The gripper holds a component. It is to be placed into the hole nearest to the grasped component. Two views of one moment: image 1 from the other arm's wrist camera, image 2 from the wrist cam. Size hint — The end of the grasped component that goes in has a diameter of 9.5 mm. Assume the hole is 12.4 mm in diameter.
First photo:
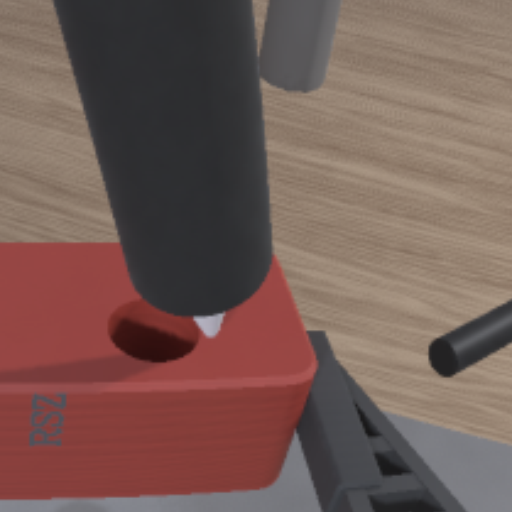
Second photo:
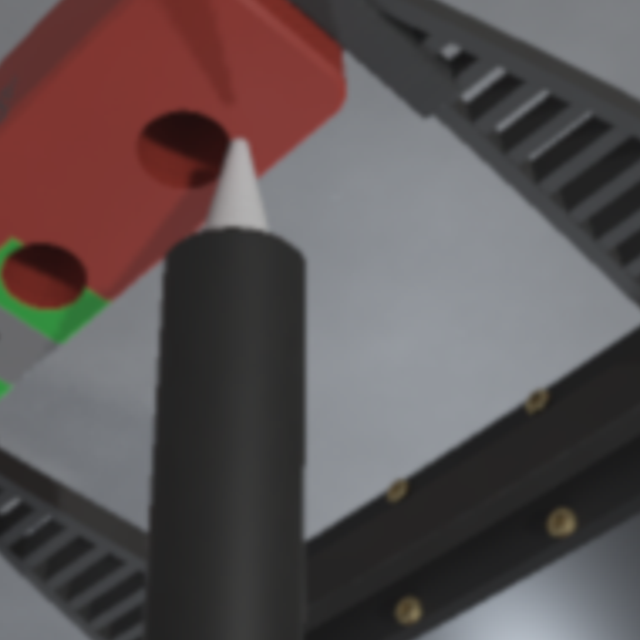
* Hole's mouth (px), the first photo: [153, 329]
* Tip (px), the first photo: [211, 330]
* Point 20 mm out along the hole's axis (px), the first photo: [173, 208]
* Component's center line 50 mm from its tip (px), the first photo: [162, 45]
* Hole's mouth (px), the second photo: [184, 150]
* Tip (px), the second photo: [239, 143]
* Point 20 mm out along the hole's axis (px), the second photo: [177, 249]
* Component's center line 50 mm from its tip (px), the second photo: [226, 531]
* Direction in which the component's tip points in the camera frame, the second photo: [0.02, -0.90, 0.43]
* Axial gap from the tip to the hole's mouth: 3 mm
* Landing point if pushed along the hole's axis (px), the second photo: [239, 132]
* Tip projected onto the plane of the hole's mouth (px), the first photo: [208, 344]
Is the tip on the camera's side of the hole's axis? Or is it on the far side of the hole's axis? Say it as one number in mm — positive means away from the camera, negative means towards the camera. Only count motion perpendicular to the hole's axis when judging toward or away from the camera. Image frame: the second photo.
-3
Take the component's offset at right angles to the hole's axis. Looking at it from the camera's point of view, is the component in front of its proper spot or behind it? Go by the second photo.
front
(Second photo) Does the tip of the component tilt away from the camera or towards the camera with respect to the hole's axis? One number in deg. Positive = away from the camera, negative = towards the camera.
-22
